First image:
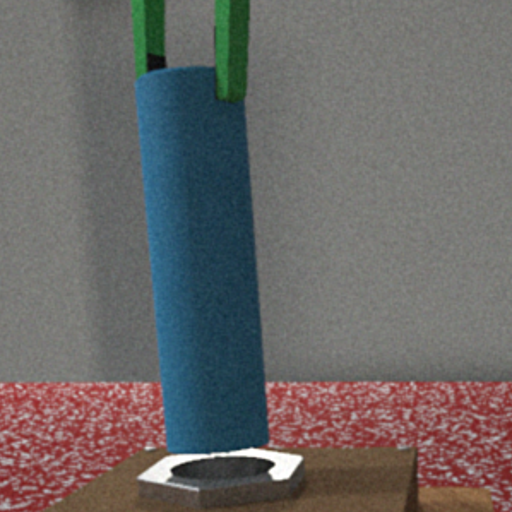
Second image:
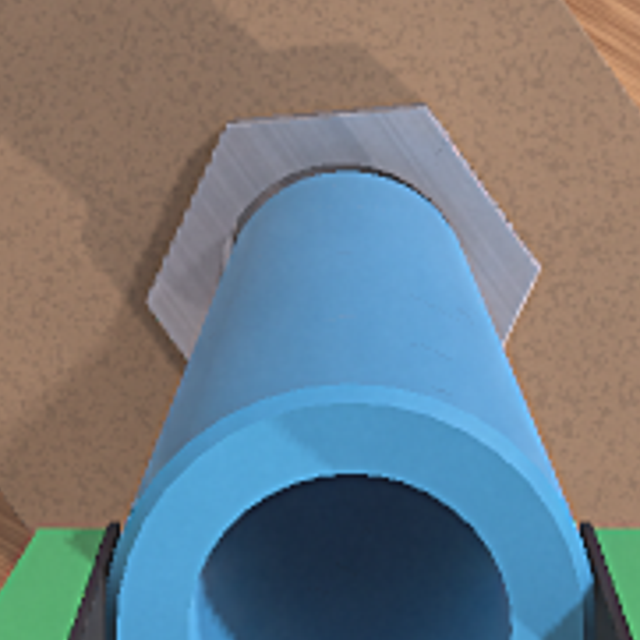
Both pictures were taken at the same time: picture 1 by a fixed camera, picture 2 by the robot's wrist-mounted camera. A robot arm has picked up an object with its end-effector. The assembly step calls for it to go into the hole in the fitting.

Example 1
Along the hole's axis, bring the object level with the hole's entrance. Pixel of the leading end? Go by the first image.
(219, 466)
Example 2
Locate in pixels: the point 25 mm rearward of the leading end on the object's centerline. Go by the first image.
(212, 375)
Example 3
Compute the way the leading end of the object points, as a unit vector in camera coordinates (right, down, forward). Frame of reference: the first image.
[0.07, 0.99, 0.13]
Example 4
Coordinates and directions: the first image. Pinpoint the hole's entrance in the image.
(223, 466)
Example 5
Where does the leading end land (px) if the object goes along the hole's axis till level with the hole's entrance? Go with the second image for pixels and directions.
(348, 282)
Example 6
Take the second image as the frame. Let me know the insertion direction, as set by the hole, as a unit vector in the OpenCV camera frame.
[0.03, -0.11, 0.99]
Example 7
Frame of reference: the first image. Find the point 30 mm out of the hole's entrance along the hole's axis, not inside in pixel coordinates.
(218, 383)
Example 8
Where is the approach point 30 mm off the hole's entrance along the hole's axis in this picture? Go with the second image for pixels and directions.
(334, 330)
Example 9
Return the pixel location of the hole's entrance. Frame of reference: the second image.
(341, 286)
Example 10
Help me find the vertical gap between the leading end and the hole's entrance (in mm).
8.1
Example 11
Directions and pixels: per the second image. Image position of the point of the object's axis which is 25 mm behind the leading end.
(347, 329)
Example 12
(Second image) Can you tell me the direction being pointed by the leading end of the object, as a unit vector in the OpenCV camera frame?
[0.00, -0.10, 0.99]
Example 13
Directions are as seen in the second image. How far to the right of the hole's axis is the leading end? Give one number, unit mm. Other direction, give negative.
1.1
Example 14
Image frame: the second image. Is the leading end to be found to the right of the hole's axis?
yes
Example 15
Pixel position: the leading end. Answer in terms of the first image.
(218, 444)
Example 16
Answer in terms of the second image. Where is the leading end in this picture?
(347, 293)
